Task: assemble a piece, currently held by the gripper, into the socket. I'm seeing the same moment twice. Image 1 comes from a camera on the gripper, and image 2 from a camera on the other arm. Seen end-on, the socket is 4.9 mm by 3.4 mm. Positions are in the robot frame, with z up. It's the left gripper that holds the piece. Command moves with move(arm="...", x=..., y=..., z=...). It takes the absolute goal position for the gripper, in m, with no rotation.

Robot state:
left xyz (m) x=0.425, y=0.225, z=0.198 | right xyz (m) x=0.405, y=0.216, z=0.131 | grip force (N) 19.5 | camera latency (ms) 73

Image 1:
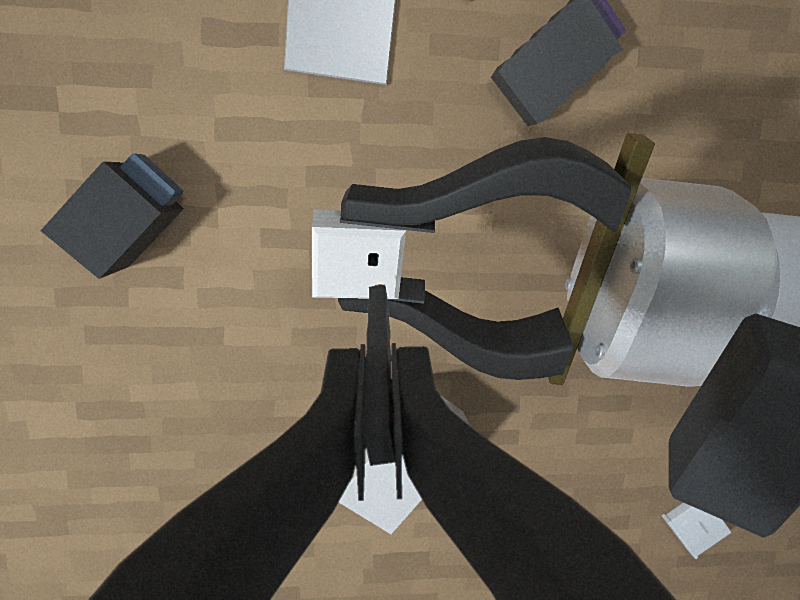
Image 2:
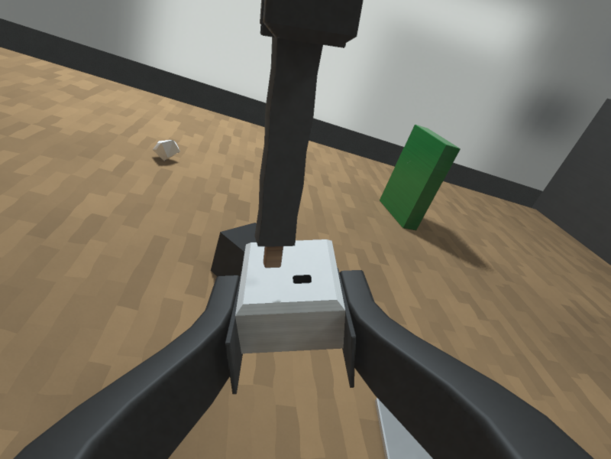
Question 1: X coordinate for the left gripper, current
0.425 m
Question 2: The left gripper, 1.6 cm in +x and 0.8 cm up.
move(arm="left", x=0.441, y=0.225, z=0.206)
